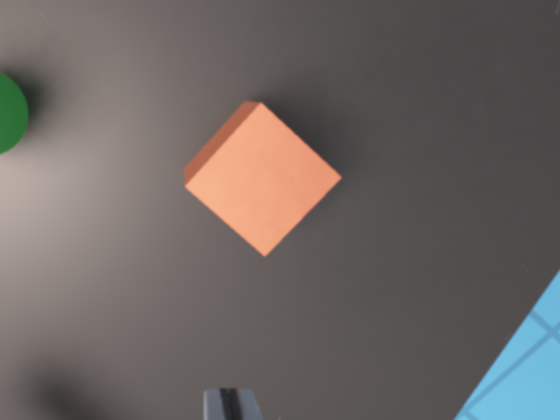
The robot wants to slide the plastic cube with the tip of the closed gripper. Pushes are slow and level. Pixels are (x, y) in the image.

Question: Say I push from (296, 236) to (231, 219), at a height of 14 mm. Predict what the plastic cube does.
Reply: It slides, and turns clockwise by about 35° (seen from above).
